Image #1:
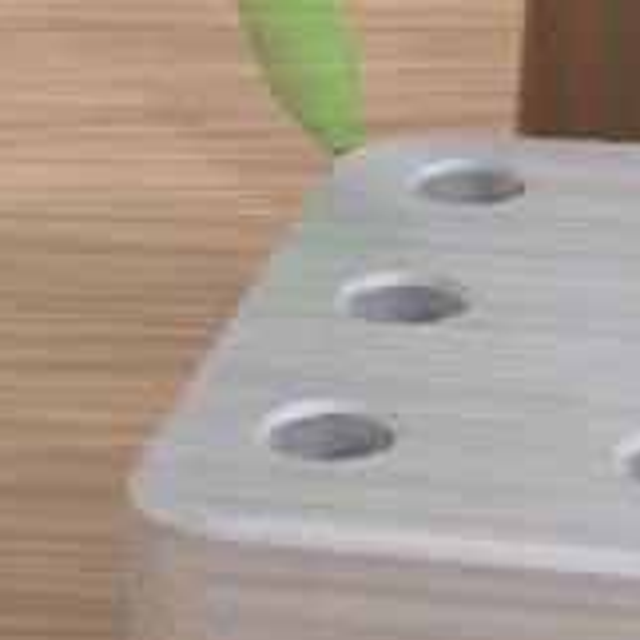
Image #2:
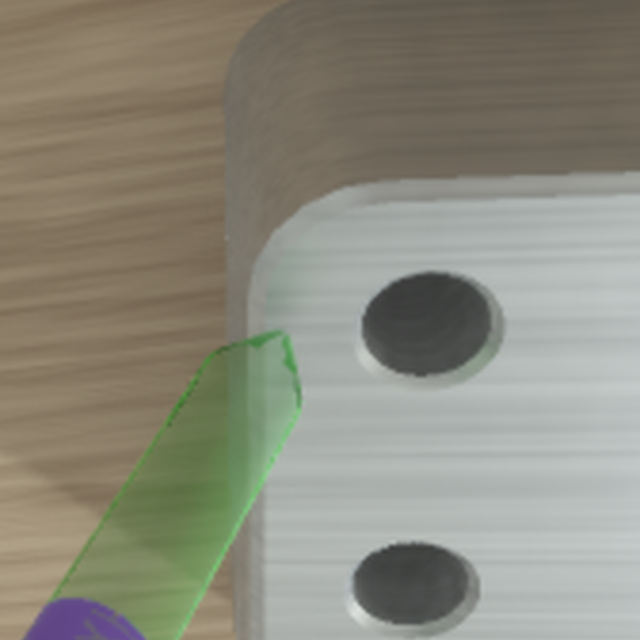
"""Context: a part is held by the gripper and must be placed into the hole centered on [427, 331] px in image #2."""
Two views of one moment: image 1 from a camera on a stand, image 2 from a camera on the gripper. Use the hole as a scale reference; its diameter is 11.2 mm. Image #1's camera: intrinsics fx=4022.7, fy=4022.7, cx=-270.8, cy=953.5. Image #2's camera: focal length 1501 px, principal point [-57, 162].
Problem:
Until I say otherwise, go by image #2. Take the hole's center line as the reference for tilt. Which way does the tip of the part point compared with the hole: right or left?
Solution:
Right
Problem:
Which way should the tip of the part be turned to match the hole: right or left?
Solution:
Left
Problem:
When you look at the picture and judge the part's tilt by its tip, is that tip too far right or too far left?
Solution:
The tip is too far right.
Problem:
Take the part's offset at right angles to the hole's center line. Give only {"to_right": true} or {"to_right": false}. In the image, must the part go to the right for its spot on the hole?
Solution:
{"to_right": true}
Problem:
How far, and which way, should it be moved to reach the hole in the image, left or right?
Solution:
12.6 mm right
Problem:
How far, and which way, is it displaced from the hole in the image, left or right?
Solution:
12.6 mm left
